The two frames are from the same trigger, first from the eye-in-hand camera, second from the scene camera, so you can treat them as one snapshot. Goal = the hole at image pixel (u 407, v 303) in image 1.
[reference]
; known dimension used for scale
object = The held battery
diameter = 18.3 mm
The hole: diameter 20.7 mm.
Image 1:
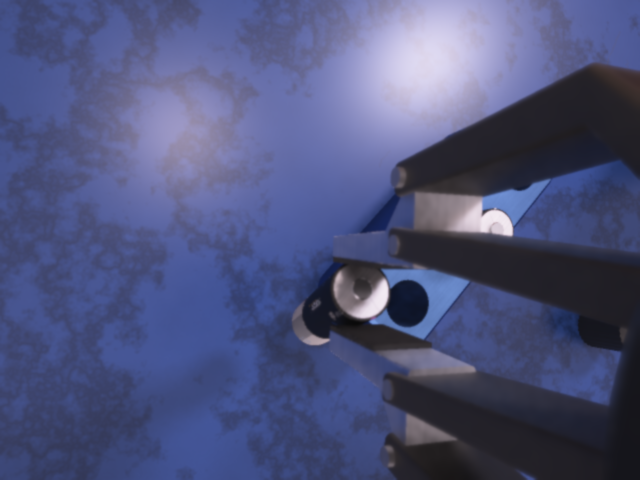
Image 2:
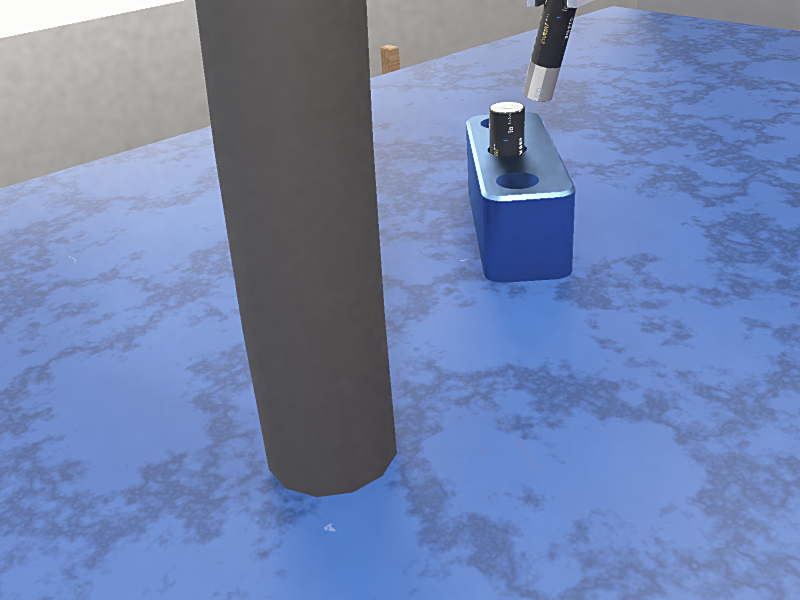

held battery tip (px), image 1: (314, 322)
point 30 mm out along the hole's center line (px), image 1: (443, 308)
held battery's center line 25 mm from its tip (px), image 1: (328, 312)
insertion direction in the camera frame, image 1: [-0.31, 0.05, 0.95]
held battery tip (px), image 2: (537, 95)
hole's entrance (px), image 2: (498, 122)
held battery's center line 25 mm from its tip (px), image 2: (547, 55)
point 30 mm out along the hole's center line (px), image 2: (497, 70)
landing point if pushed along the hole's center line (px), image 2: (537, 101)
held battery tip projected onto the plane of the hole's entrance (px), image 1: (311, 321)
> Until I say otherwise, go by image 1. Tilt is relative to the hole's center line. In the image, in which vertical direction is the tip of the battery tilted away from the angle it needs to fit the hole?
Down
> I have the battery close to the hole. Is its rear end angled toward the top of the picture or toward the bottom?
Top
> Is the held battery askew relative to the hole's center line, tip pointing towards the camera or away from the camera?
away
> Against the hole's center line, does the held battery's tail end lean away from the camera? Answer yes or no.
no
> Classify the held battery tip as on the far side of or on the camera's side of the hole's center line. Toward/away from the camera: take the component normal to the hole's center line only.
camera's side
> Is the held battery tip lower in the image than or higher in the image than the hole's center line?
lower
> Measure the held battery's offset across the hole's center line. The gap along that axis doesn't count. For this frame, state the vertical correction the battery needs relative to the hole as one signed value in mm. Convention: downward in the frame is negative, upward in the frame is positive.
+15 mm
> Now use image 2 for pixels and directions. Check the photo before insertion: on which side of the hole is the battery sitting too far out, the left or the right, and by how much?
The right, 23 mm
